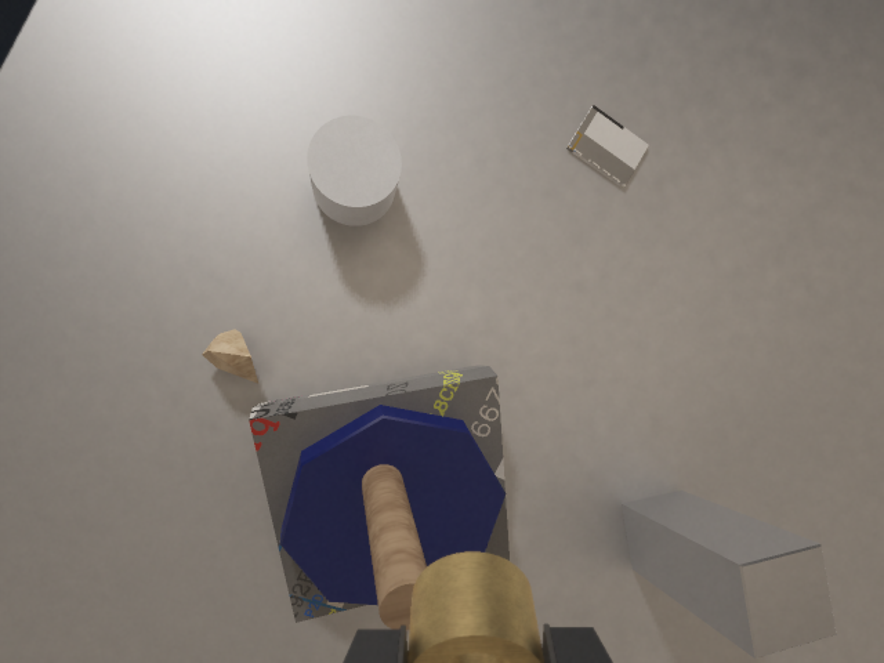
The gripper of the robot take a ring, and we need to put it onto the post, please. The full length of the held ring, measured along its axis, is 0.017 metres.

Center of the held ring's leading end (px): x=471, y=596
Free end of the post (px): x=408, y=607
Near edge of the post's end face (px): x=401, y=585
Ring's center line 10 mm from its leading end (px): x=474, y=646
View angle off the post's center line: 45°
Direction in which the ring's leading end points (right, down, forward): [0.01, -0.37, 0.93]
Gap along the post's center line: 30 mm
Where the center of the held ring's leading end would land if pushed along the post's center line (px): x=438, y=503
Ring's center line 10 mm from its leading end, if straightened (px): x=488, y=641
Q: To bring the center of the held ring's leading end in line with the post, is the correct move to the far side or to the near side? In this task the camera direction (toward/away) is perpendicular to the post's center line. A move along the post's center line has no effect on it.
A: Far side
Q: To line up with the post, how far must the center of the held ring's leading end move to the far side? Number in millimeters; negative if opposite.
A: 27
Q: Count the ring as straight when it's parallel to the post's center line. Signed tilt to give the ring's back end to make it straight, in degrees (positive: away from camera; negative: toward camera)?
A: -2°
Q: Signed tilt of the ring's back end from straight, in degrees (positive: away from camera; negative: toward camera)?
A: +2°
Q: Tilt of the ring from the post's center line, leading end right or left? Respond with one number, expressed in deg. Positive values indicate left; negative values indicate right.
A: -14
